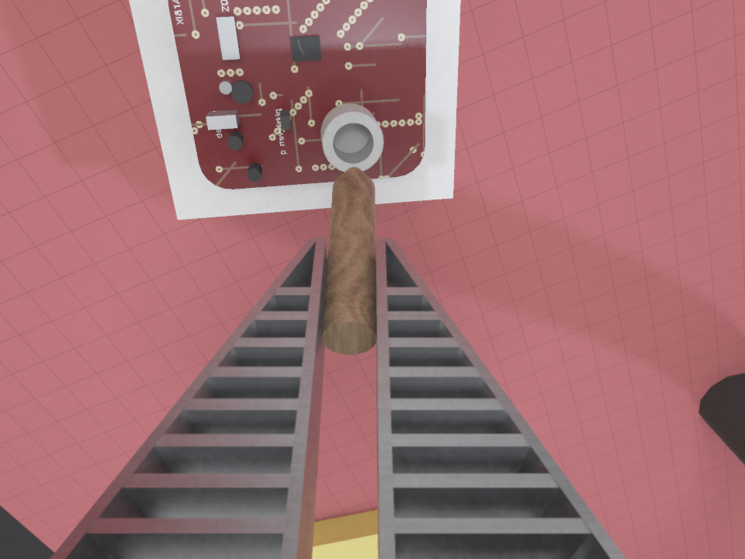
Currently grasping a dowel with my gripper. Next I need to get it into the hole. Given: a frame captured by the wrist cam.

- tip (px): (354, 173)
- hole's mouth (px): (353, 143)
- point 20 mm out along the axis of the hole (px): (361, 164)
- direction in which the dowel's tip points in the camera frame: [0.00, -0.73, 0.68]
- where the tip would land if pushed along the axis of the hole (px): (348, 154)
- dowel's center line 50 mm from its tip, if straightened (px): (382, 263)
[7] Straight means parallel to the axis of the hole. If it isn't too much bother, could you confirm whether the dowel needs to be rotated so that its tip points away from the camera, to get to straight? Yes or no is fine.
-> Yes
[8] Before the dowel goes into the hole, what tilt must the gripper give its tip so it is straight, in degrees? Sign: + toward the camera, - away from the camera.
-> -16°
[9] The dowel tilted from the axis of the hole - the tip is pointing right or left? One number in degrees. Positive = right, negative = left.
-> +12
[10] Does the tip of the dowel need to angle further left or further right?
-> Further left
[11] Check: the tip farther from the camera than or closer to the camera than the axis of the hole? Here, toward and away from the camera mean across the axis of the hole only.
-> farther
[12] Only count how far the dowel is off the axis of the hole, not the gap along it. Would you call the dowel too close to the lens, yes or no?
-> No
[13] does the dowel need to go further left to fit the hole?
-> no
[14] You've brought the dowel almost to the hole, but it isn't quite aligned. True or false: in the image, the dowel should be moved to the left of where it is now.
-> False
